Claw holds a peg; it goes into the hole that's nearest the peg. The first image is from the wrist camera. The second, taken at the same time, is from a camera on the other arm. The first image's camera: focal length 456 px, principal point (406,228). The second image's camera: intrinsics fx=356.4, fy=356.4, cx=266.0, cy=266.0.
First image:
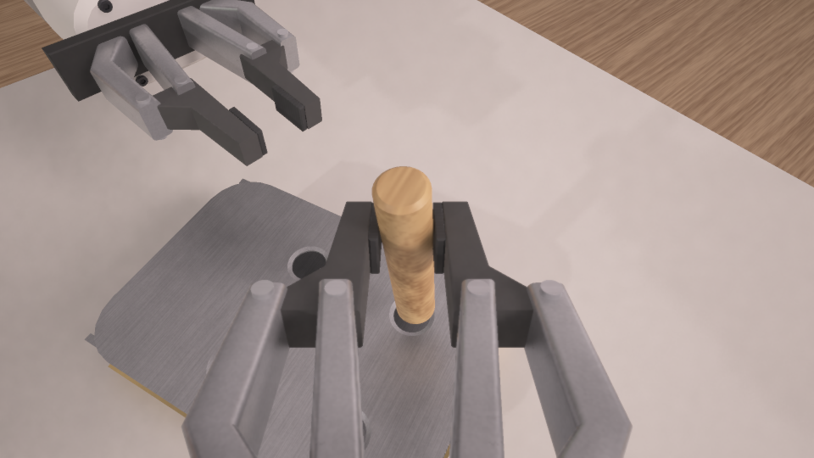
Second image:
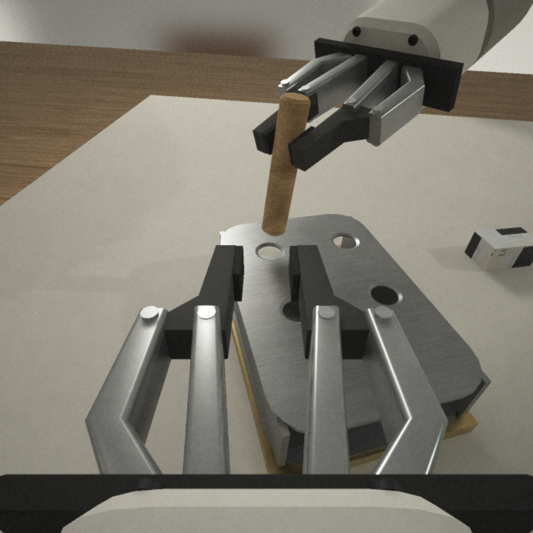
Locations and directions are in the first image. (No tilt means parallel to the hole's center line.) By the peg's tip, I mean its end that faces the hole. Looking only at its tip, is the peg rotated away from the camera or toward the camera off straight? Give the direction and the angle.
Away from the camera, 4°

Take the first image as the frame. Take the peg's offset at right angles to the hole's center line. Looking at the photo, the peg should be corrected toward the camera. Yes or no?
No

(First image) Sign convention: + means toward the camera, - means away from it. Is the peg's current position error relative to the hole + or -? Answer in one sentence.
The error is +.
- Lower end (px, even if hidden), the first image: (415,306)
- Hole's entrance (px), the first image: (411,314)
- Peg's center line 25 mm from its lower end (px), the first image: (412,277)
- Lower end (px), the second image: (273,230)
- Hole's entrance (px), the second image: (270,251)
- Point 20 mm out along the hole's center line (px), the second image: (271,223)
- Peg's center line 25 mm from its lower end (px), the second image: (279,192)
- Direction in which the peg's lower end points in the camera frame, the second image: [-0.13, 0.76, 0.63]
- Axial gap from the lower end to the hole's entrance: 13 mm
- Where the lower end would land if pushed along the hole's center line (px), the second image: (272,248)
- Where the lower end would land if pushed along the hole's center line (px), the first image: (415,321)

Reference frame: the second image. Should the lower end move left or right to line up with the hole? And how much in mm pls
1 mm left

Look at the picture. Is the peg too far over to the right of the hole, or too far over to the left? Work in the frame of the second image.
right
